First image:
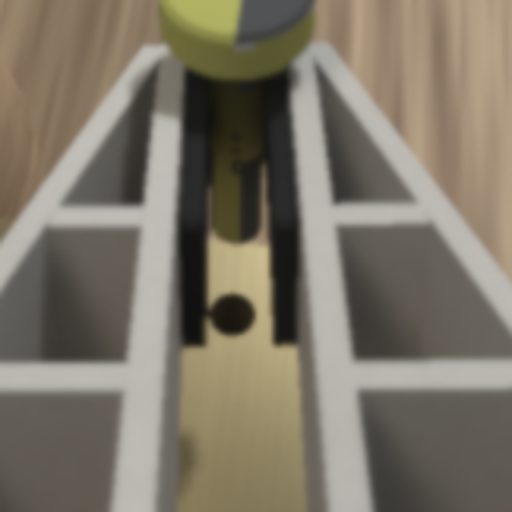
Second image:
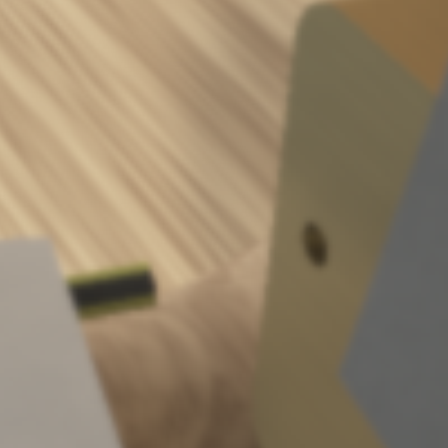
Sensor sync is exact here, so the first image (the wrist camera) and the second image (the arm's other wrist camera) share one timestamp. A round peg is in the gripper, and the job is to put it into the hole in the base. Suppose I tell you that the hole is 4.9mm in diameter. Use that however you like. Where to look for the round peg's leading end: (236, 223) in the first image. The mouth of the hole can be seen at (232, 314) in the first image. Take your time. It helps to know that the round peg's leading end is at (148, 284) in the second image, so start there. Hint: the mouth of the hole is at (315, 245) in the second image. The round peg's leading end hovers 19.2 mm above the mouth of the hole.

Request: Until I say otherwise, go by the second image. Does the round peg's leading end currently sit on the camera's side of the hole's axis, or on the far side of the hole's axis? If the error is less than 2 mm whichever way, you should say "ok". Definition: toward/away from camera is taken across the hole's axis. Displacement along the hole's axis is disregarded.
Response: ok
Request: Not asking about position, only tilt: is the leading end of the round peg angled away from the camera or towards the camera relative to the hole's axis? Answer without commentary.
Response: Towards
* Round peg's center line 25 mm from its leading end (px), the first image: (237, 37)
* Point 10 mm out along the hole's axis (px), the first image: (231, 269)
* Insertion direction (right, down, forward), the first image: [0.02, 0.63, 0.78]
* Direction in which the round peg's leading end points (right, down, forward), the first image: [0.01, 0.71, 0.71]
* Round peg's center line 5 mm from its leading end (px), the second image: (101, 293)
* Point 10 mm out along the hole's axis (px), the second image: (229, 267)
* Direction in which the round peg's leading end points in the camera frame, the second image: [0.96, -0.16, 0.22]
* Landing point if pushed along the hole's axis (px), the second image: (315, 240)
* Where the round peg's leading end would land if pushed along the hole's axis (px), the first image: (238, 315)
